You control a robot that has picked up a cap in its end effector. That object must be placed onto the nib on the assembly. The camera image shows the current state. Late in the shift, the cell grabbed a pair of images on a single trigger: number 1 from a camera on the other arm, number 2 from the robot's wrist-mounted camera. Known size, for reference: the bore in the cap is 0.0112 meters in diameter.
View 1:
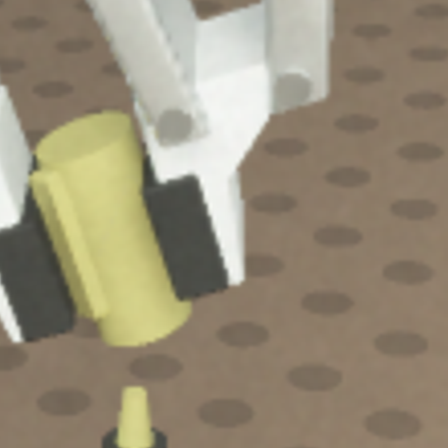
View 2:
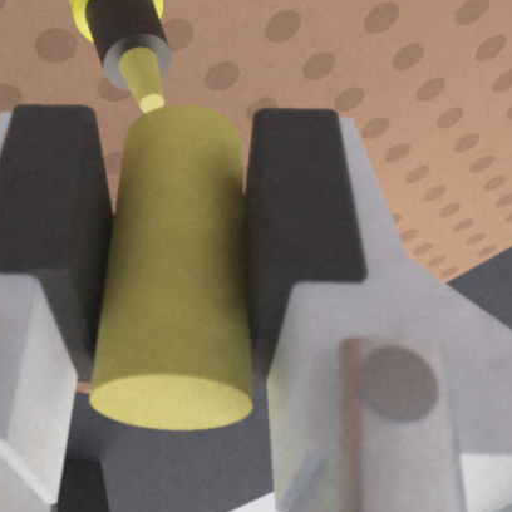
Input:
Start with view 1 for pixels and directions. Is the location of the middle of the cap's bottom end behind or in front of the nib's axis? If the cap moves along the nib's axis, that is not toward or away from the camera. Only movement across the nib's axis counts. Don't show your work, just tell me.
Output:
behind
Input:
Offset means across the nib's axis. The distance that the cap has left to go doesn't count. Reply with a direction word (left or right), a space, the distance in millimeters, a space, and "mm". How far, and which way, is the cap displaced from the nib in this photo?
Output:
right 1.5 mm
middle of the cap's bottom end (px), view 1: (146,321)
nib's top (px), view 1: (135,391)
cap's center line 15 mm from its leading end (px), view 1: (114,230)
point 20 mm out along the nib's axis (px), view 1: (135,266)
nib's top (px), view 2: (152,103)
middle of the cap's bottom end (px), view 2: (183,145)
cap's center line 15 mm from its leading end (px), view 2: (178,257)
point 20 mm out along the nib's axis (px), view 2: (194,226)
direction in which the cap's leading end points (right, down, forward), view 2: [0.04, -0.77, 0.63]
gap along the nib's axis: 10.2 mm
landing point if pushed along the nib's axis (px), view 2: (162,88)
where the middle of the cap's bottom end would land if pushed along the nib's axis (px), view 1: (145,384)
